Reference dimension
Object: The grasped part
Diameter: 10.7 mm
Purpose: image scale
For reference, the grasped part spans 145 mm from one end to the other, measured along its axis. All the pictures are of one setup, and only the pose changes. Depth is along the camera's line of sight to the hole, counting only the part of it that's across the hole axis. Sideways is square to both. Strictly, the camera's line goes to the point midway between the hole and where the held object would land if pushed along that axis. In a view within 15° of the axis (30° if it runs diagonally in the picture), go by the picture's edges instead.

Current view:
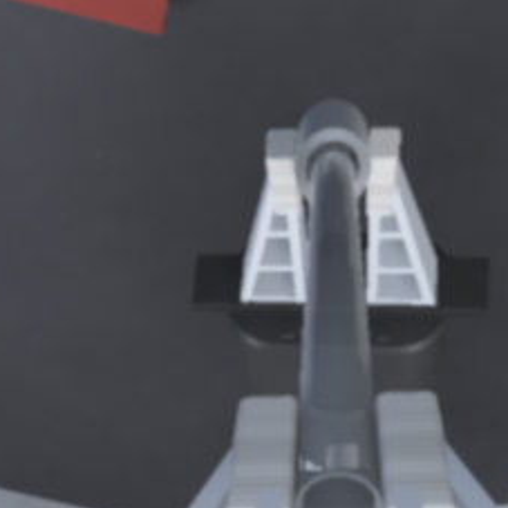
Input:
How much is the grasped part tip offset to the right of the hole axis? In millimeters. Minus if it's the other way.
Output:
0.0
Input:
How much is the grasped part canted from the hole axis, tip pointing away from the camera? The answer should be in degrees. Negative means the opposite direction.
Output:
0
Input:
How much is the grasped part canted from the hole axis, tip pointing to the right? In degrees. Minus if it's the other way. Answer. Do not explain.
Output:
0
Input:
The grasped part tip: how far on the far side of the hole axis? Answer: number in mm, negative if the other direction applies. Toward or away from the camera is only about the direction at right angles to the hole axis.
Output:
0.0
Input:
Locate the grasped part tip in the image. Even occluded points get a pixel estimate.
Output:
[332, 173]
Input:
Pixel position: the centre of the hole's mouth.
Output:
[332, 168]

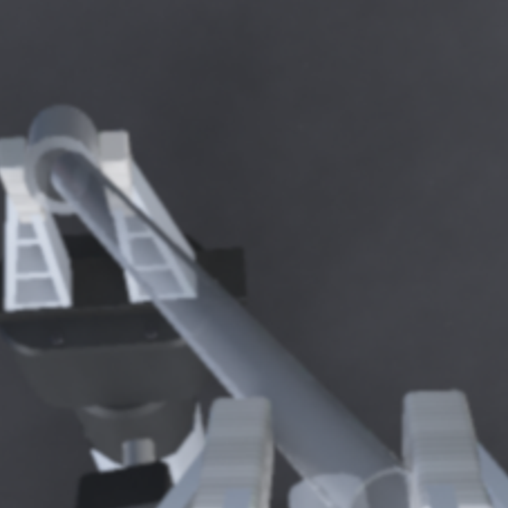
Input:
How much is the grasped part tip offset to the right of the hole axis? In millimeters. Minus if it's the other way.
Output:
2.8
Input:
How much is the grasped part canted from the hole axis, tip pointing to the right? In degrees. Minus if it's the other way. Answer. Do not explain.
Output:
-16
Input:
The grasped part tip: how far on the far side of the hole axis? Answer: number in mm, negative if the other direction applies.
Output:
-4.8
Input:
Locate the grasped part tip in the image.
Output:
[73, 174]
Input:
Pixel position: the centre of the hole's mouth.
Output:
[61, 175]

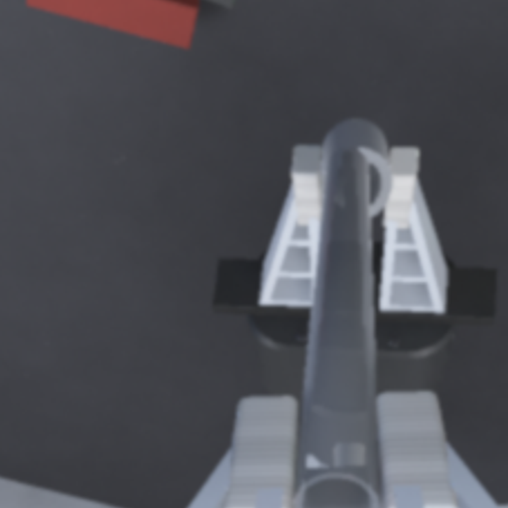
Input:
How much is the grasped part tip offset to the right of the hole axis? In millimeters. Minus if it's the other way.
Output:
-2.2
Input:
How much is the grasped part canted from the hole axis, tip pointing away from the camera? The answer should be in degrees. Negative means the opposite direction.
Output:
0
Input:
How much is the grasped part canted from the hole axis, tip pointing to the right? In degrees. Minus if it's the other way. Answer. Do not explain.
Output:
1
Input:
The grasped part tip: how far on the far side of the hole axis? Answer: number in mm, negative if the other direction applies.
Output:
-9.9
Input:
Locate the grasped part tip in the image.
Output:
[346, 168]
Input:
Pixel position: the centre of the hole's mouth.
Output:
[356, 185]

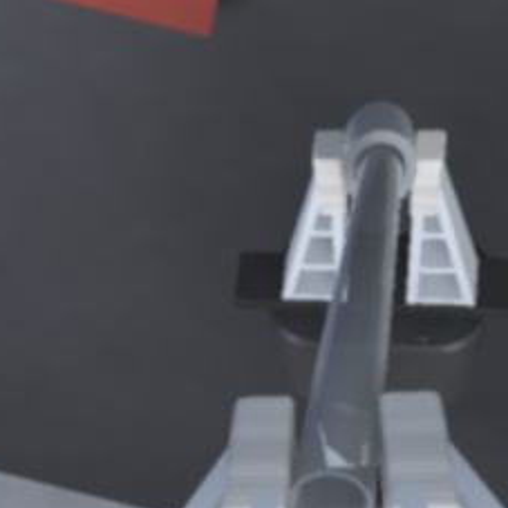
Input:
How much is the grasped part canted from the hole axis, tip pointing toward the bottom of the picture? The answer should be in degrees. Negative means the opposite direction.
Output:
0
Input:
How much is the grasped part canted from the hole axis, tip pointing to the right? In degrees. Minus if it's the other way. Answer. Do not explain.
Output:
3
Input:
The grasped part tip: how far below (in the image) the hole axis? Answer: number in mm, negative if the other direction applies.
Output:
-2.2
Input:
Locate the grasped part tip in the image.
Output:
[380, 173]
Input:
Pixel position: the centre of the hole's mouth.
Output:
[379, 169]

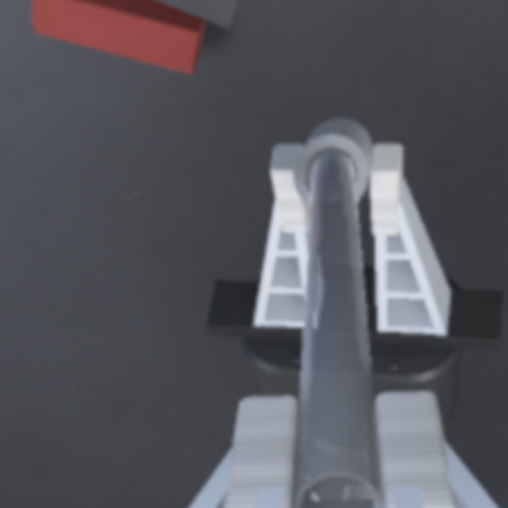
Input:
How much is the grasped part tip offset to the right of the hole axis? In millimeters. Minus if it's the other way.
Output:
1.0
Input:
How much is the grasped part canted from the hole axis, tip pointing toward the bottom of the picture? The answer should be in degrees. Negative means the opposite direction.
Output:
-6
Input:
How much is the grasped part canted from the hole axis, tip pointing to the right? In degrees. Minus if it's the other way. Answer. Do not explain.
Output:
-5
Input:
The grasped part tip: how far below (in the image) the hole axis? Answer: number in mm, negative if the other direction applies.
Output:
-1.7
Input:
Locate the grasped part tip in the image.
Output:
[332, 173]
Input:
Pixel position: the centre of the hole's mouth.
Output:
[330, 175]

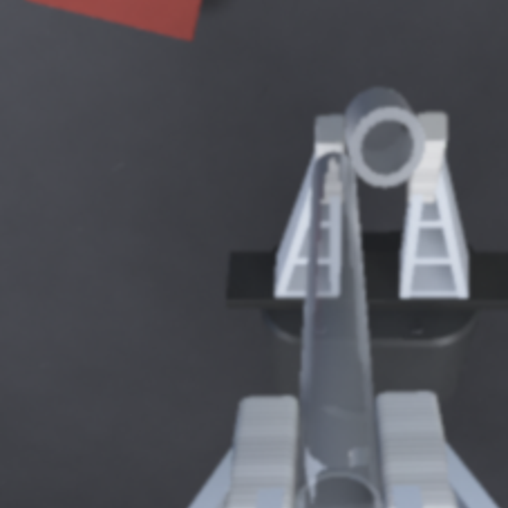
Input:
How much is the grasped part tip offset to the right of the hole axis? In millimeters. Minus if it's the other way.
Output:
-14.4
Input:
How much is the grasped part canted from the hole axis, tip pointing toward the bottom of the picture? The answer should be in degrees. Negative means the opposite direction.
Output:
-3
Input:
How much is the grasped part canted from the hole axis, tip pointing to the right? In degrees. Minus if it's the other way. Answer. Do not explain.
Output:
2
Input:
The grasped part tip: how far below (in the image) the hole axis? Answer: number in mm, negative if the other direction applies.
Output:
3.8
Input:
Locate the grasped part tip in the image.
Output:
[332, 173]
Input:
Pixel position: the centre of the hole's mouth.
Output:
[387, 147]

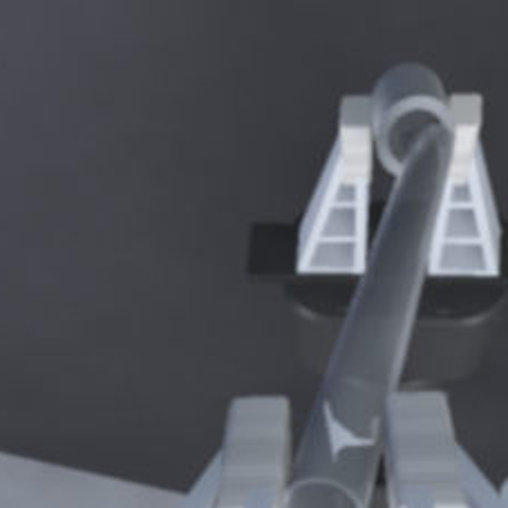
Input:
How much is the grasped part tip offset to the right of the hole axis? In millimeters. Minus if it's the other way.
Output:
3.2
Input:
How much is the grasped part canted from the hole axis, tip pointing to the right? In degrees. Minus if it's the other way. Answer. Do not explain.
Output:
10
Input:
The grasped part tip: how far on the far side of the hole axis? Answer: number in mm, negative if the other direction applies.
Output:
2.1
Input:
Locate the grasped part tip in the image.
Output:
[432, 146]
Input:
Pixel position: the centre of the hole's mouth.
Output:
[416, 138]

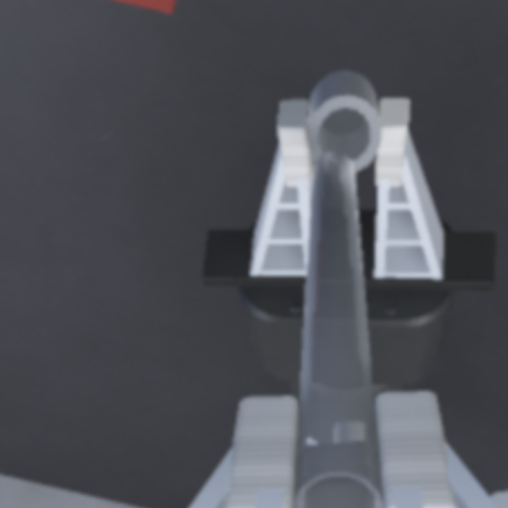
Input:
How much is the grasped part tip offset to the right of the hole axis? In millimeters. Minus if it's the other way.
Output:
-2.7
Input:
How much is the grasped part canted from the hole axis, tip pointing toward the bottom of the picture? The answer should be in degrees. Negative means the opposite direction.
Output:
0
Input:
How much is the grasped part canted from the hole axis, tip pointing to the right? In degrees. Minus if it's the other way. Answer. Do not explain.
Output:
0
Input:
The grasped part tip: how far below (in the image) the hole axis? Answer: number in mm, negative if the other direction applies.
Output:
5.4
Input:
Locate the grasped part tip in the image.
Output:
[332, 173]
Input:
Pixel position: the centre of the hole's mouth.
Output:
[344, 135]
